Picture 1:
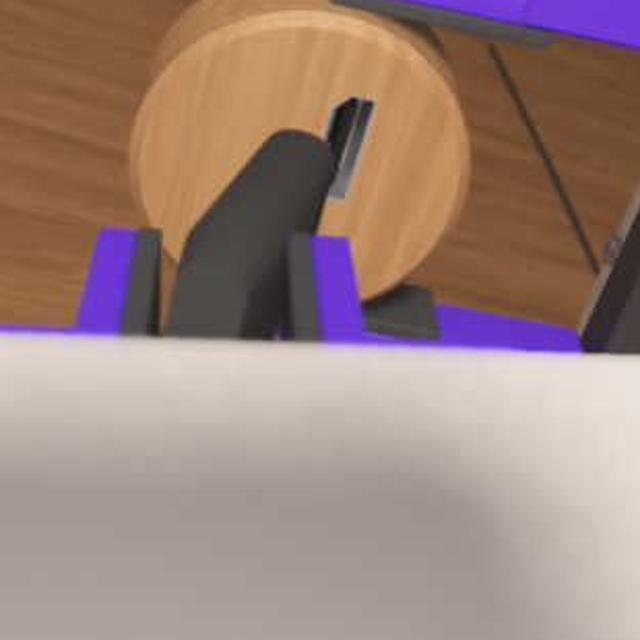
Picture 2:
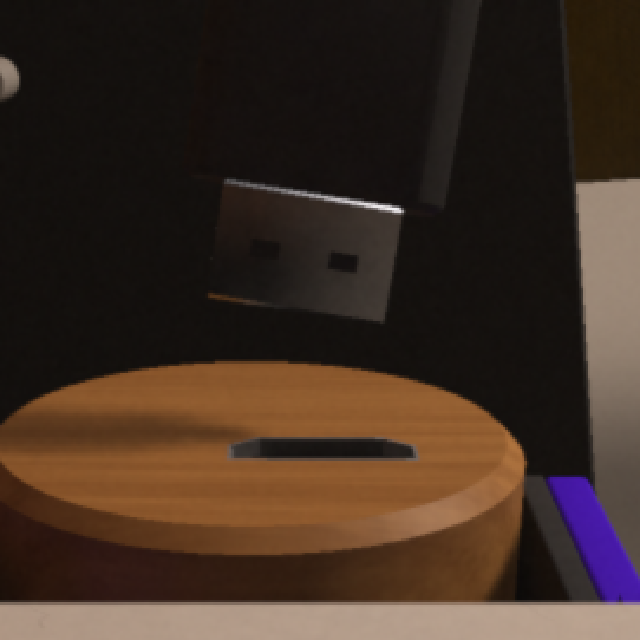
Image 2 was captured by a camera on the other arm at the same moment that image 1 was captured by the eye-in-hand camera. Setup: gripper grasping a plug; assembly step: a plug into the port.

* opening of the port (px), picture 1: (340, 147)
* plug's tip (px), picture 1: (298, 192)
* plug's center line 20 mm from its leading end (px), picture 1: (264, 244)
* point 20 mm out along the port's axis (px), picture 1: (344, 227)
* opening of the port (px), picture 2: (322, 448)
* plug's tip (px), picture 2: (293, 310)
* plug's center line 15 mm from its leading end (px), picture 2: (324, 117)
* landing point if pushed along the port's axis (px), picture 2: (291, 428)
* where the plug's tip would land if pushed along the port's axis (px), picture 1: (298, 155)

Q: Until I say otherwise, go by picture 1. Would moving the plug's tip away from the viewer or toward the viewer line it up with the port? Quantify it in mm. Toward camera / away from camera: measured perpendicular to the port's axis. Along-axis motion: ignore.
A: 1 mm toward

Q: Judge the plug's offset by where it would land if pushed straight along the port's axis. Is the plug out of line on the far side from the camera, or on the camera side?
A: On the far side from the camera, 1 mm.

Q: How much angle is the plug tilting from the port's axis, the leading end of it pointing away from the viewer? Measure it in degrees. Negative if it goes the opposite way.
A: 12

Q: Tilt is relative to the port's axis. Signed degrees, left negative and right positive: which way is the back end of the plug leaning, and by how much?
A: -10°
